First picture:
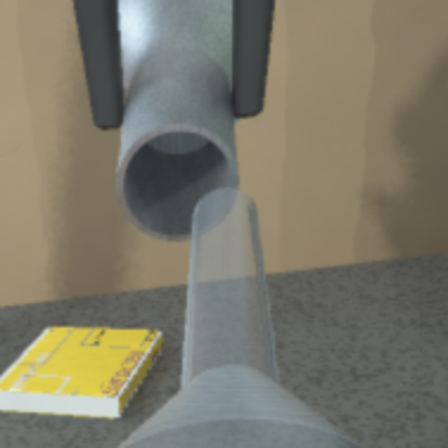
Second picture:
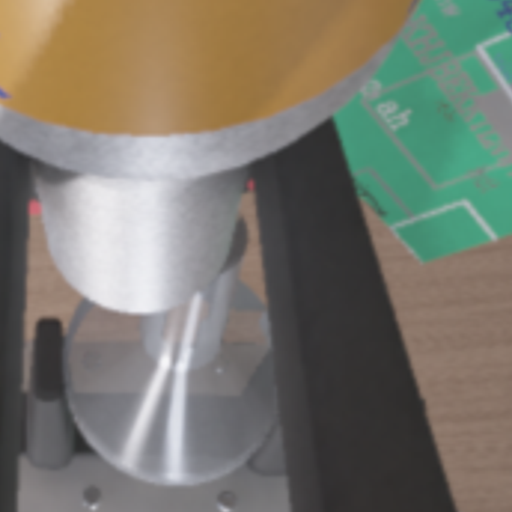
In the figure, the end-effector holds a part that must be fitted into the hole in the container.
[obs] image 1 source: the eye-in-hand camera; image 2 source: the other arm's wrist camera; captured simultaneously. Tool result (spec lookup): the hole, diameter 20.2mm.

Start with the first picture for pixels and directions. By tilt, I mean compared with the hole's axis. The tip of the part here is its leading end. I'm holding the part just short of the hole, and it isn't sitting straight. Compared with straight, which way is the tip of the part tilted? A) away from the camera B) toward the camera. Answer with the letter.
B
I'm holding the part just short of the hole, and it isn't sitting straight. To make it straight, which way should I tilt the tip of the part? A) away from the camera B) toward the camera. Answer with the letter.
A
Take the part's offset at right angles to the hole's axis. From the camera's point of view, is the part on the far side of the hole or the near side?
The far side
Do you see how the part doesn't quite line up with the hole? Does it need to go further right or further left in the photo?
It needs to go further left.
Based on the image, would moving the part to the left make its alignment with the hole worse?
No
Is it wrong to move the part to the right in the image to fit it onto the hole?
Yes
